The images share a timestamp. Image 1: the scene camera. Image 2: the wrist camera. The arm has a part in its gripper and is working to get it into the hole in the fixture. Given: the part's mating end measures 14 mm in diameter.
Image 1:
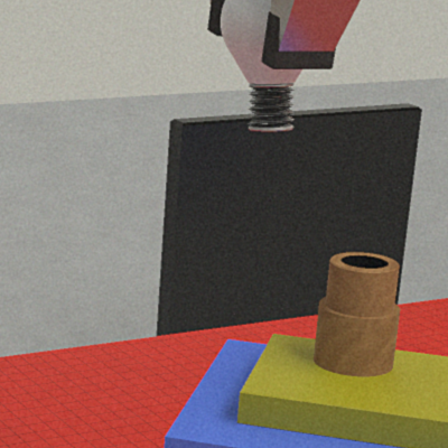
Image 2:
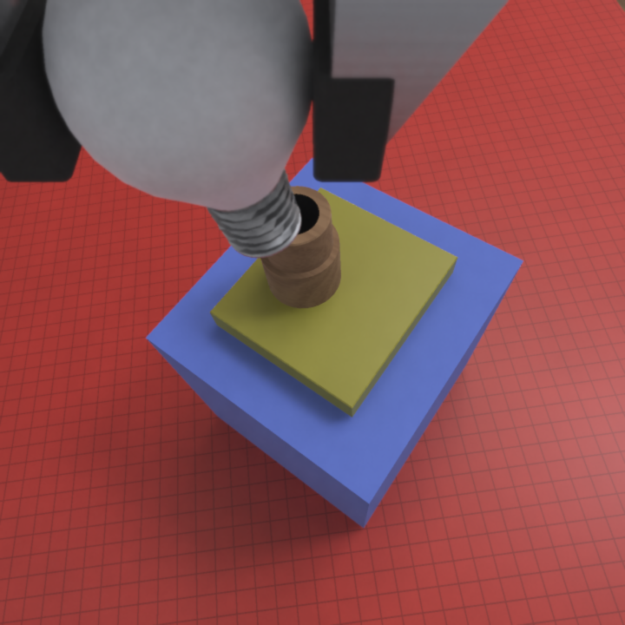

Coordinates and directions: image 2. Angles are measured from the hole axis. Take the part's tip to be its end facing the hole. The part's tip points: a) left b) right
b
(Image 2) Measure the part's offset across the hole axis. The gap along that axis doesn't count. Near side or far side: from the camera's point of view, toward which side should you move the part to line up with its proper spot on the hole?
Far side
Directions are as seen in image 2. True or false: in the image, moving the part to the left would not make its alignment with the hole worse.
False
